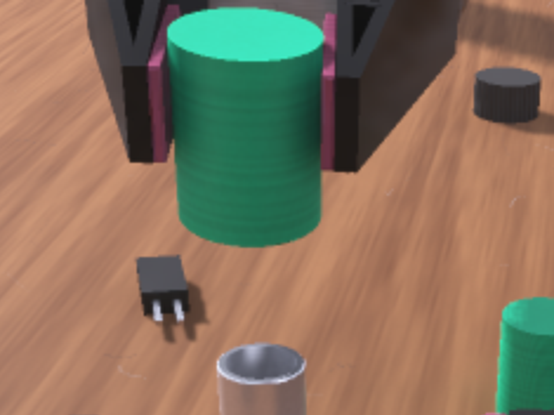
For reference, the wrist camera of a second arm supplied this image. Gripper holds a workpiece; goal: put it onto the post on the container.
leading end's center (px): (250, 215)
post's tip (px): (261, 362)
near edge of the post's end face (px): (262, 382)
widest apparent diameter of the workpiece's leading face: 142 px
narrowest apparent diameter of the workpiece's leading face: 63 px
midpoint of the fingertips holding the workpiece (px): (242, 120)
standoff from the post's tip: 21.3 mm
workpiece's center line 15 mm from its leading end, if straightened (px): (244, 99)
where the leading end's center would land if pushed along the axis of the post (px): (257, 361)
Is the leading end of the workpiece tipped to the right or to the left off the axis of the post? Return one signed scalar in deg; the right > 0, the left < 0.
-1
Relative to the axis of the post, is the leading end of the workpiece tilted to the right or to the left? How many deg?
1° left
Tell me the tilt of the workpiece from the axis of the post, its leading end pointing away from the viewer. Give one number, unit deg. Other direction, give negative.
5
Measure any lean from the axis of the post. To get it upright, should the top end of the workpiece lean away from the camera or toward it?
away
